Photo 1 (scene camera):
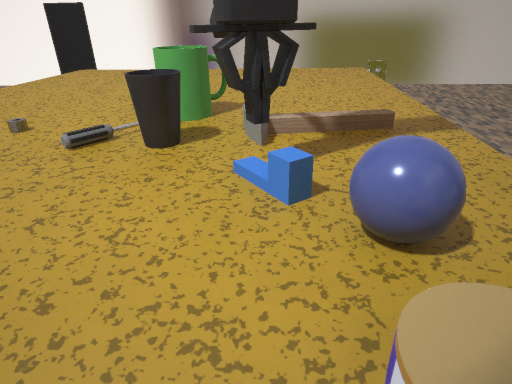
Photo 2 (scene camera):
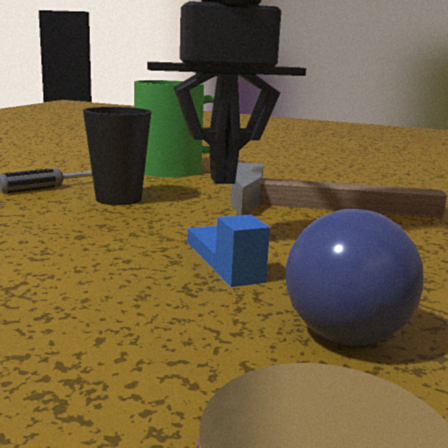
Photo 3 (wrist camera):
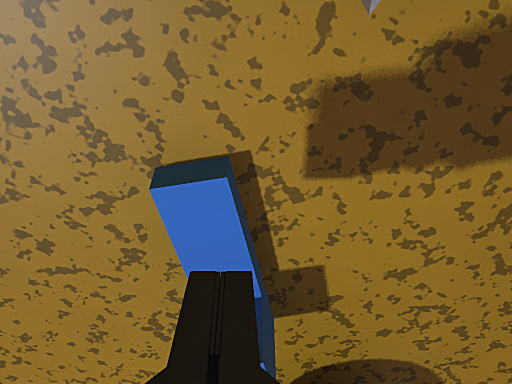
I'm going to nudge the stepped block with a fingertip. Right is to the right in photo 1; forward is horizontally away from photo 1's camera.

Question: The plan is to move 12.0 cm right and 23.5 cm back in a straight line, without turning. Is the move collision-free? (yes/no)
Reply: no
